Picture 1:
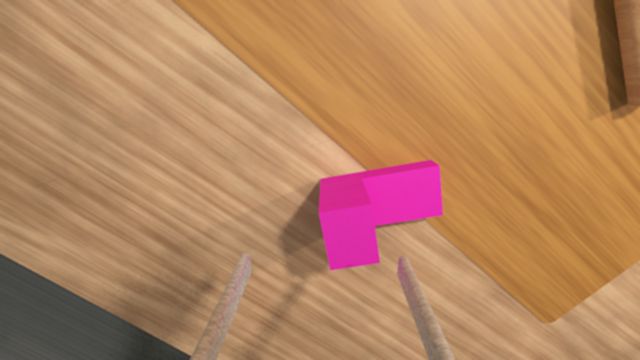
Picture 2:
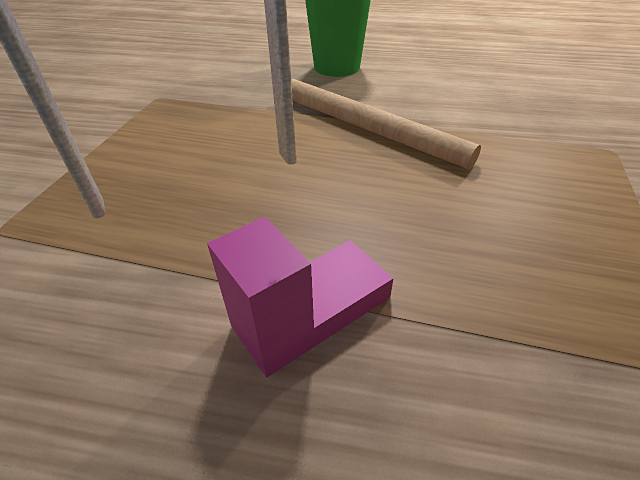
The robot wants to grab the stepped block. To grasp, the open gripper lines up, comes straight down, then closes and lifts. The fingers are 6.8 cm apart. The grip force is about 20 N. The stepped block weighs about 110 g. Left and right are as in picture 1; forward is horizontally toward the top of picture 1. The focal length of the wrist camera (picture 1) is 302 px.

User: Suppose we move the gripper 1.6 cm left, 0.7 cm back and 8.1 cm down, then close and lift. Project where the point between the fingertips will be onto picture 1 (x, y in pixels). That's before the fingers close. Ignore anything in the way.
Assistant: [303, 209]

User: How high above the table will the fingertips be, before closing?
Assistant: 2.5 cm

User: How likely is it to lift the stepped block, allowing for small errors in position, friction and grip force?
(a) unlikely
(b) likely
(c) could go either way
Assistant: a
